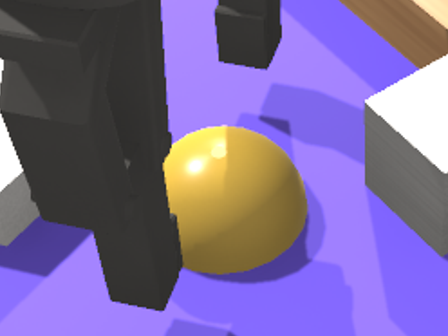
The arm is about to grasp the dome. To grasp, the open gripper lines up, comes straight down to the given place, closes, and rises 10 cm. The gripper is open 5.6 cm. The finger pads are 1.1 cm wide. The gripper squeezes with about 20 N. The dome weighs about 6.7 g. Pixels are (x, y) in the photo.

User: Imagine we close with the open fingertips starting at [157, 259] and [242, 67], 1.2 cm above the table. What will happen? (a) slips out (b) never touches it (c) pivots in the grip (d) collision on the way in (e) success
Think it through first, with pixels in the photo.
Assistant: Way in: clear.
The fingers overlap it by 0.6 cm from their tips.
They meet a corner or a slope.
That's too steep for friction to hold.
Answer: a
